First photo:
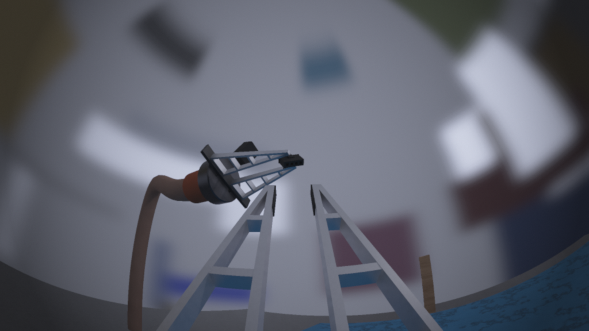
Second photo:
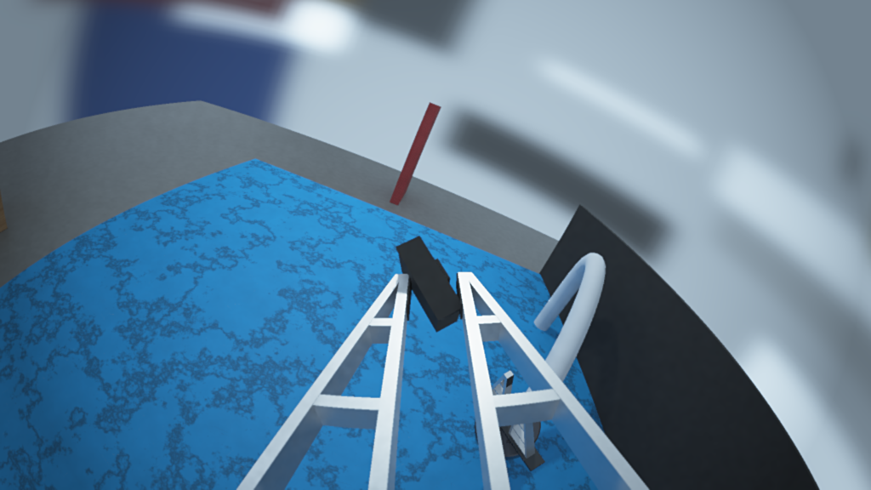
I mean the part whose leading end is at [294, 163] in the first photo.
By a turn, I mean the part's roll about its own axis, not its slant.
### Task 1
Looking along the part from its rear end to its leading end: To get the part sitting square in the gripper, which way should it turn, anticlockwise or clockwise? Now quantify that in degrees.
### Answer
Clockwise, 28 deg

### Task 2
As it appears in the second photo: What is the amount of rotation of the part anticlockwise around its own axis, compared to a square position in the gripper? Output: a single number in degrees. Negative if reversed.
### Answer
+28

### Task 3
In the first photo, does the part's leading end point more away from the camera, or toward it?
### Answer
Toward

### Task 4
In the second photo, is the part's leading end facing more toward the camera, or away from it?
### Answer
Away
